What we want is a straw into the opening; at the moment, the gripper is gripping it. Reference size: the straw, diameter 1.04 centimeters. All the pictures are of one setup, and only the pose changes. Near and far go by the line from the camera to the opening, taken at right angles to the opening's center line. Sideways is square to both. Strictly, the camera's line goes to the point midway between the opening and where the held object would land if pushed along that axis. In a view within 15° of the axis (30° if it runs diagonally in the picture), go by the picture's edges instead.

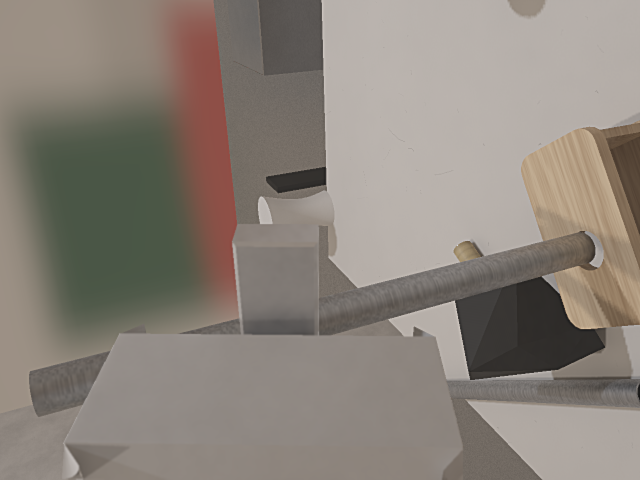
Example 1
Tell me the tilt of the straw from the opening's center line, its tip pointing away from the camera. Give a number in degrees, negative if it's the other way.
0
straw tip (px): (582, 247)
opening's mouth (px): (586, 250)
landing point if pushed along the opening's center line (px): (582, 247)
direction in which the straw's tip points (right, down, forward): [0.92, -0.20, 0.34]

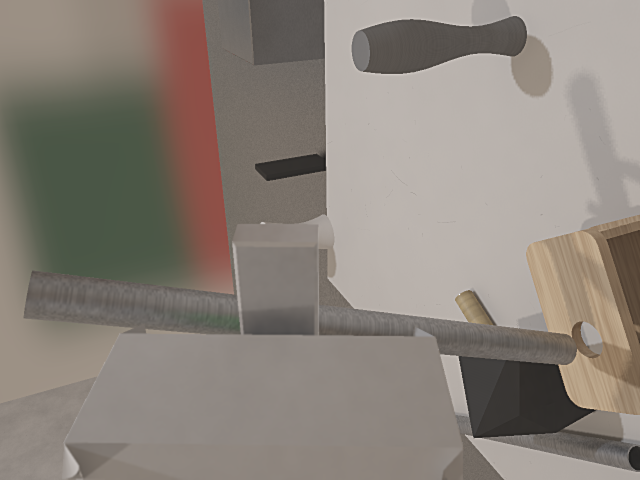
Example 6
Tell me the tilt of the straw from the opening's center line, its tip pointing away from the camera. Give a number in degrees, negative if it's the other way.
12
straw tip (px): (563, 349)
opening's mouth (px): (586, 339)
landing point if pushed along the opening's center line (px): (590, 339)
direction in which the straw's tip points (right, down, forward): [0.90, 0.16, 0.41]

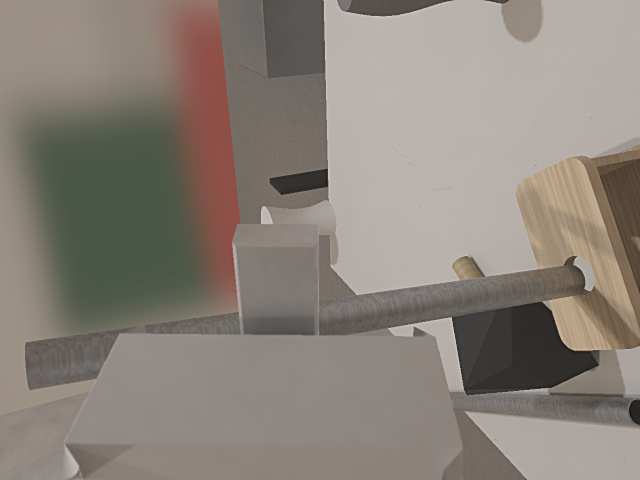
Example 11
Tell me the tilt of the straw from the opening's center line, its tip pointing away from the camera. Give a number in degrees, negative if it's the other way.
5
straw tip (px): (572, 280)
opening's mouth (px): (578, 275)
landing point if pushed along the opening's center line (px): (574, 279)
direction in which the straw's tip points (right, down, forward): [0.91, -0.09, 0.40]

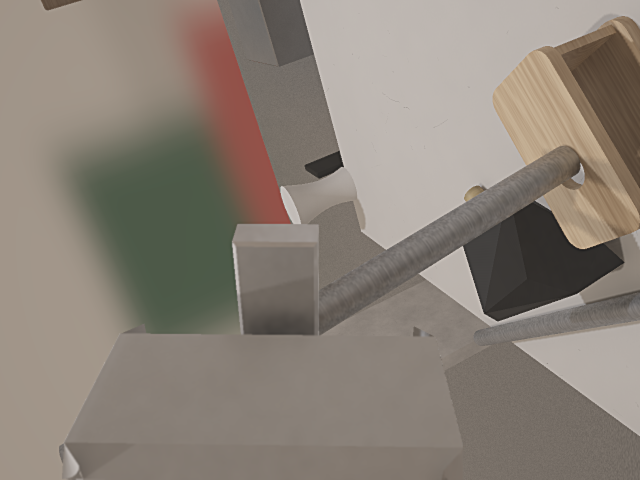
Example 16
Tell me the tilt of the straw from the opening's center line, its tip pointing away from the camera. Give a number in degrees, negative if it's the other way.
3
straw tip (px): (566, 161)
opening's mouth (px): (568, 170)
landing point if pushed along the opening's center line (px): (568, 160)
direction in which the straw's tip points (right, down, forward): [0.83, -0.47, 0.29]
